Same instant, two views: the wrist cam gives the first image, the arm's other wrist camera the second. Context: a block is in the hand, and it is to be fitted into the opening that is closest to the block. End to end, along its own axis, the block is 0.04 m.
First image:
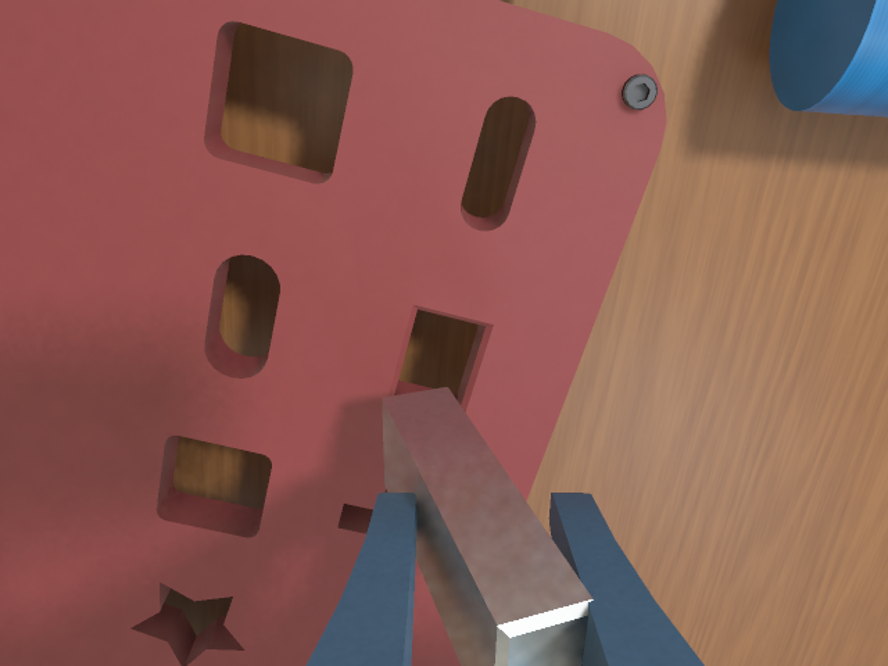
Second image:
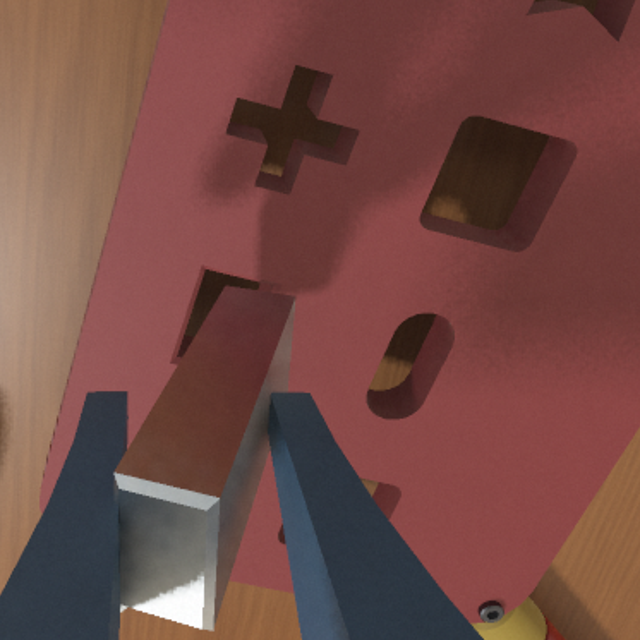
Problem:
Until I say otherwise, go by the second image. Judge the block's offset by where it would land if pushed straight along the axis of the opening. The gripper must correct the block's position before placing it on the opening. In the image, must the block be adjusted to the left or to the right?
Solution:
To the left

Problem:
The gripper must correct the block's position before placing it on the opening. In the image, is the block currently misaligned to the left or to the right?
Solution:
To the right

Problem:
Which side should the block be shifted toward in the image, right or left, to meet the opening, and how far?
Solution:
Left, 4 mm

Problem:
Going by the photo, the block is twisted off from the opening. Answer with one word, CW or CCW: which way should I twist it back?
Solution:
CW

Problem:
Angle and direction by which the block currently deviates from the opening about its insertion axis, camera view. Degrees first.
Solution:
15° counterclockwise

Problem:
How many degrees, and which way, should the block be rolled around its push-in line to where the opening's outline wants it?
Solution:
15° clockwise.

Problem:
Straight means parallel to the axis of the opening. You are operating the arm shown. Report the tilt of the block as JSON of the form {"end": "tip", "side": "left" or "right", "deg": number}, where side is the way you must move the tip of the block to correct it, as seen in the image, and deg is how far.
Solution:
{"end": "tip", "side": "left", "deg": 18}

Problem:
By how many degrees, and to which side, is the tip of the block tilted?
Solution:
18° to the right

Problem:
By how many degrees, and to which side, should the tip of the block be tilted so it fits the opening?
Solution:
18° to the left

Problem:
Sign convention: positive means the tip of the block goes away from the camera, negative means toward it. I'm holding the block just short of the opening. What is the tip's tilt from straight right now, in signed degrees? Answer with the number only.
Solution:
7

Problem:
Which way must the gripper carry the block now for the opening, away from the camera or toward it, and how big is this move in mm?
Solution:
Away from the camera, 4 mm.

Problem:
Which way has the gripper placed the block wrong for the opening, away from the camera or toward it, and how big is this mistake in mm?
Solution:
Toward the camera, 4 mm.
